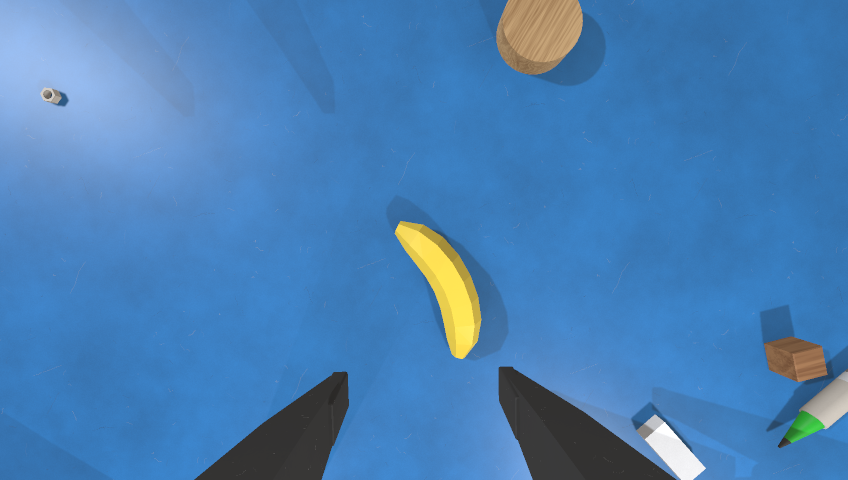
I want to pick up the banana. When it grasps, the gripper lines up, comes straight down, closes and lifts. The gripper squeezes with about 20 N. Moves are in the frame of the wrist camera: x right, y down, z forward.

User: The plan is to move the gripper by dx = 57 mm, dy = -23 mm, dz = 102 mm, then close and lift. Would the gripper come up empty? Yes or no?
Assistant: Yes

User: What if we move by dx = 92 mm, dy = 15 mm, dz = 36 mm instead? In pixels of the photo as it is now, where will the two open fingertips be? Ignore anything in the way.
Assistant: [520, 389] and [643, 385]

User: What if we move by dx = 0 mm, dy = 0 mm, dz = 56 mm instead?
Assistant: [368, 351] and [480, 348]

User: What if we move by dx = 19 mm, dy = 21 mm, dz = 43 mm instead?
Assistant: [394, 393] and [514, 389]

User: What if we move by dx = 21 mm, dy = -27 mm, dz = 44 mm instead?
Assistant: [399, 313] and [517, 309]
